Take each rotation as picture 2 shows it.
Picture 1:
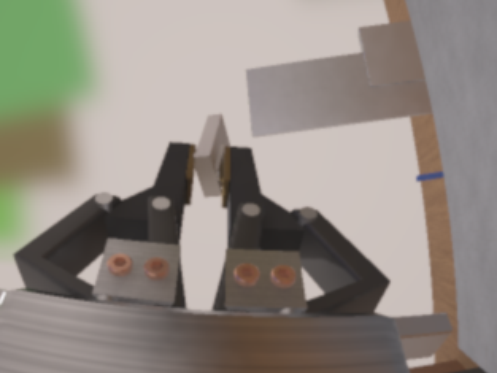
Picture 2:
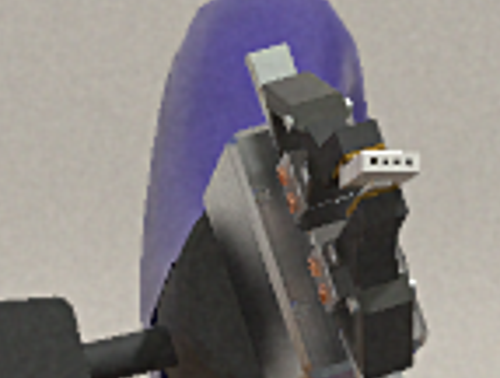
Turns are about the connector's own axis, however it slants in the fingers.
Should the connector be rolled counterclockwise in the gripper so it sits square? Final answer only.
Yes
